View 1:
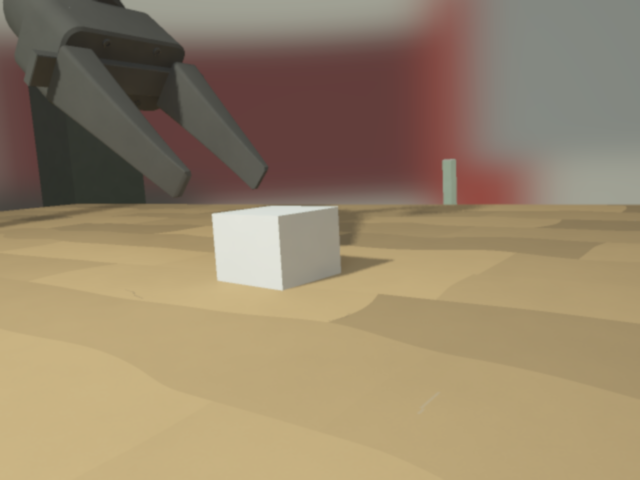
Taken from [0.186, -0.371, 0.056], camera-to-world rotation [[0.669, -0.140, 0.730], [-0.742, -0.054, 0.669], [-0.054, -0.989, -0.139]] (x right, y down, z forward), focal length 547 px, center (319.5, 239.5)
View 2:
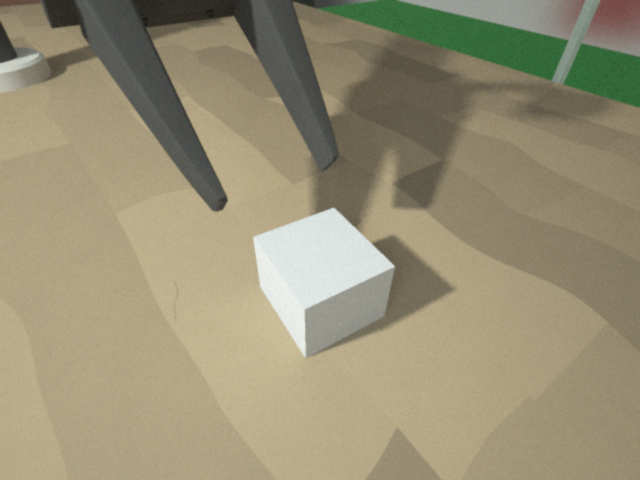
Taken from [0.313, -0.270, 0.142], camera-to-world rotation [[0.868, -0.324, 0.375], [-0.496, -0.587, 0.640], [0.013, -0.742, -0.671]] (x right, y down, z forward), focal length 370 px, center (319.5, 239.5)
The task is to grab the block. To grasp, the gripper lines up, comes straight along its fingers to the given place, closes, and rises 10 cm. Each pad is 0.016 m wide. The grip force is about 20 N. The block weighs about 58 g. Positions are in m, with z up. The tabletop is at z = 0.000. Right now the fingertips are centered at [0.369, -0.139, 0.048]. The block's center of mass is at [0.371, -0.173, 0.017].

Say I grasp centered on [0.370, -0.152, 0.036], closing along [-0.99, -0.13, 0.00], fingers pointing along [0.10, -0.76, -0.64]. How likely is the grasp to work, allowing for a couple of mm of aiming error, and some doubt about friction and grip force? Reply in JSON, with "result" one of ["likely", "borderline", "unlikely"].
{"result": "unlikely"}
